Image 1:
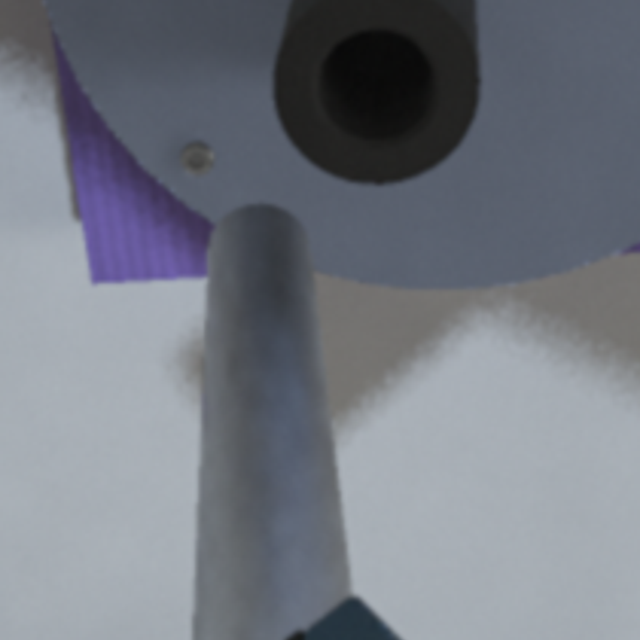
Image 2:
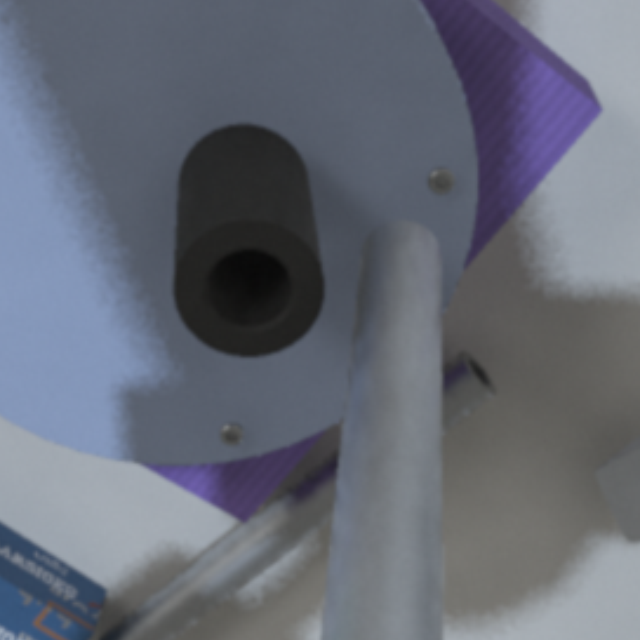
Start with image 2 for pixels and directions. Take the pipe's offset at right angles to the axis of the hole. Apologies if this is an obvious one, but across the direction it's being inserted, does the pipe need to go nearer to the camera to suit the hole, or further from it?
further

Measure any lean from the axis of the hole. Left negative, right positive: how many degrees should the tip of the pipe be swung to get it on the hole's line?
-7.6°

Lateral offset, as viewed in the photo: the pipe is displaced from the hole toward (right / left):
Right

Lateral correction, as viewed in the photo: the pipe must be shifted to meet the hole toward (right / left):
Left
